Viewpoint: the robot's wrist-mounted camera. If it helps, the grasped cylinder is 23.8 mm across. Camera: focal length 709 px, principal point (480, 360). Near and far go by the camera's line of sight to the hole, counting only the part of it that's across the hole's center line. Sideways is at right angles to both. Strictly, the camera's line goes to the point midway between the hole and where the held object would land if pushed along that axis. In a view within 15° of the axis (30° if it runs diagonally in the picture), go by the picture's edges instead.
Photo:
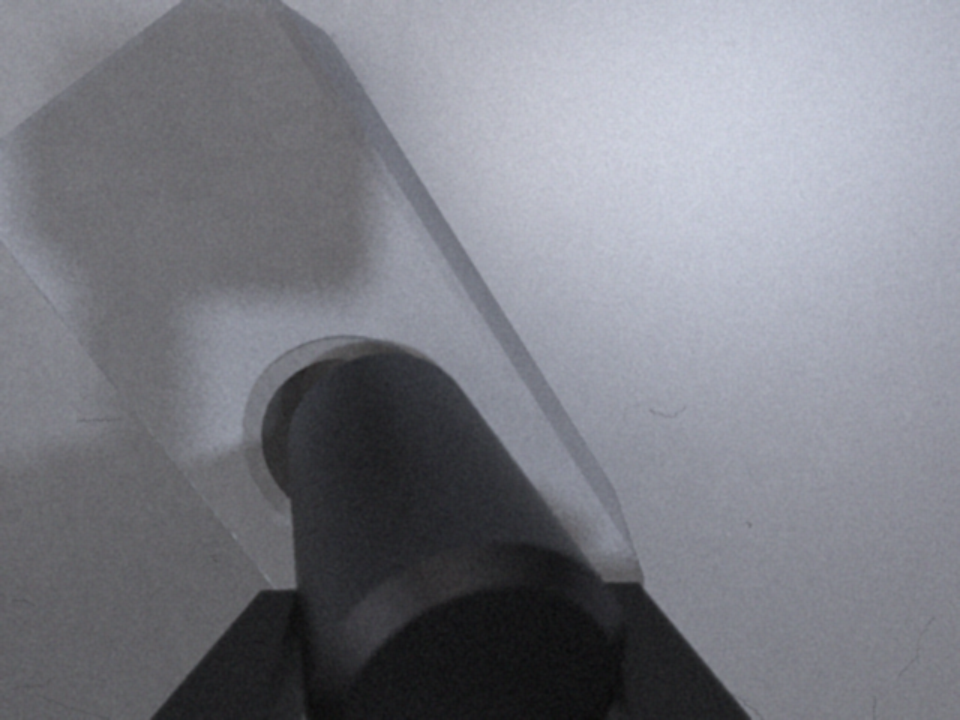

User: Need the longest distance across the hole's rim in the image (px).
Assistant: 182 px
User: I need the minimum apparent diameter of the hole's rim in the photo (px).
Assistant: 165 px
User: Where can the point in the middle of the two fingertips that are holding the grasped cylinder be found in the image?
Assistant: (451, 609)
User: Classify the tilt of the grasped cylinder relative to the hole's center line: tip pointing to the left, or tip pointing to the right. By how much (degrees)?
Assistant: Left, 17 deg
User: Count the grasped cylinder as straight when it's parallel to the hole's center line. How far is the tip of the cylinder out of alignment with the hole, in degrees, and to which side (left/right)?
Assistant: 17 degrees, left
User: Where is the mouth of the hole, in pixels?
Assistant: (351, 444)
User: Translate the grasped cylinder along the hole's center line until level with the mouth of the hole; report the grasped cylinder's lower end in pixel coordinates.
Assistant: (388, 420)
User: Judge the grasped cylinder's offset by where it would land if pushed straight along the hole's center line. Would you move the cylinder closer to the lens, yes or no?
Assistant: No
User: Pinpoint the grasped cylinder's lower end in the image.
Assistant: (382, 436)
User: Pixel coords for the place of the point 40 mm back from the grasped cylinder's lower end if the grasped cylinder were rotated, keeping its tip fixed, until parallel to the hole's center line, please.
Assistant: (294, 641)
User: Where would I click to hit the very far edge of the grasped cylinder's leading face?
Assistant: (352, 502)
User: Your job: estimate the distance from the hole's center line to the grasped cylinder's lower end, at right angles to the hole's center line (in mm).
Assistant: 6.4 mm
